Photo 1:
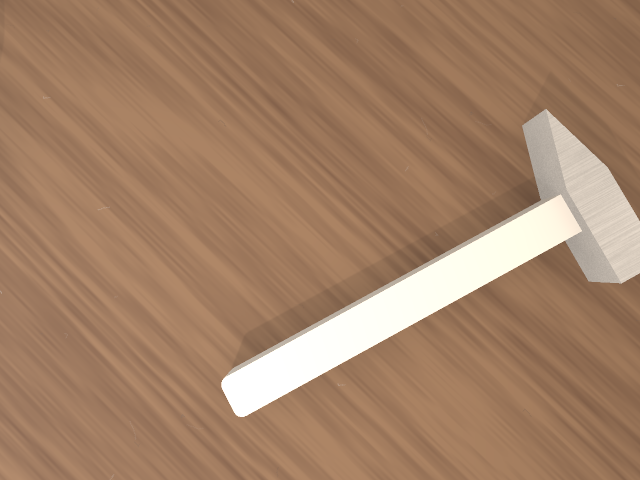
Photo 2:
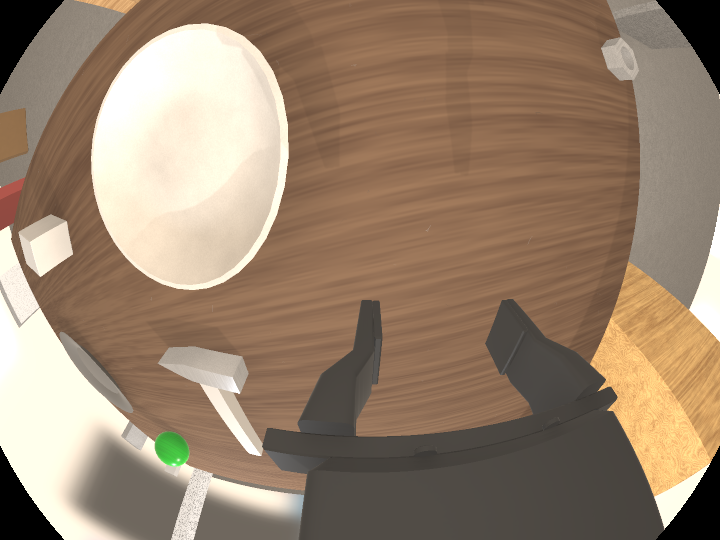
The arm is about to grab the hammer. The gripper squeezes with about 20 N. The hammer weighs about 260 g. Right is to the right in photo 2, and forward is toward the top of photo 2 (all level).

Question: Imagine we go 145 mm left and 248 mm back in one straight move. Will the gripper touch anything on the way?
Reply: No
